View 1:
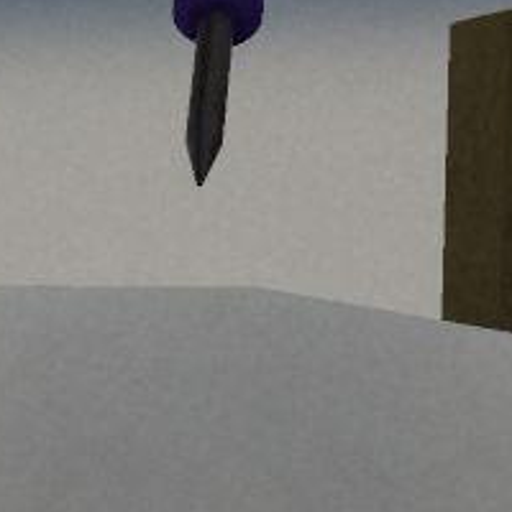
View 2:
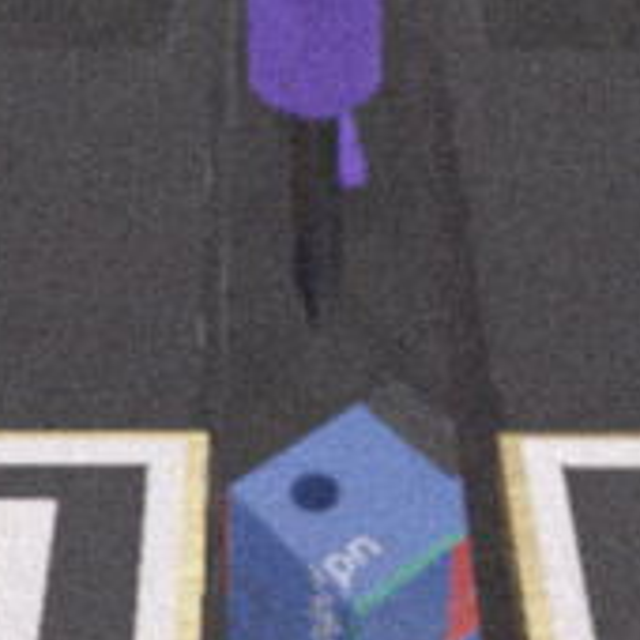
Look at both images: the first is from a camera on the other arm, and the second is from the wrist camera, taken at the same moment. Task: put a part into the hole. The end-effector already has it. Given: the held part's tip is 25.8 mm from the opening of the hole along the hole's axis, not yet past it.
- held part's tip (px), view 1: (199, 184)
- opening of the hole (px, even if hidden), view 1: (198, 365)
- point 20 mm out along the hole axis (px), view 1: (214, 237)
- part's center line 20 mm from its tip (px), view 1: (211, 73)
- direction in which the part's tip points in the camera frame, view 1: [-0.11, 0.86, -0.50]
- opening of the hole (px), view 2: (315, 492)
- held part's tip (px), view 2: (318, 333)
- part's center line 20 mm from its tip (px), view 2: (316, 173)
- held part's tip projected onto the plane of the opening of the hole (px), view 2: (315, 521)
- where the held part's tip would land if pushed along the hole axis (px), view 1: (177, 348)

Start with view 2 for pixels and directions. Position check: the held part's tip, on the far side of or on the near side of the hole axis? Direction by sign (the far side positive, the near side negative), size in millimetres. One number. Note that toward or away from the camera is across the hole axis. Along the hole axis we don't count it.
-4.1
